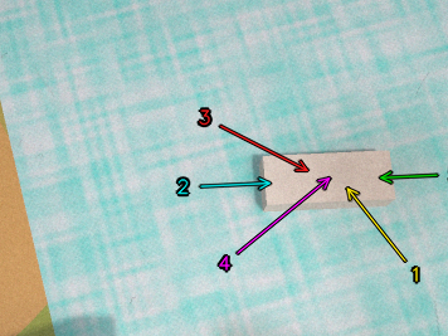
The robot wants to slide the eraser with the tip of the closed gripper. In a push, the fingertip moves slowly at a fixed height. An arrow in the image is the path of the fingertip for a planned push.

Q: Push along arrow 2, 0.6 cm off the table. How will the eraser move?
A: It slides along with almost no turn.
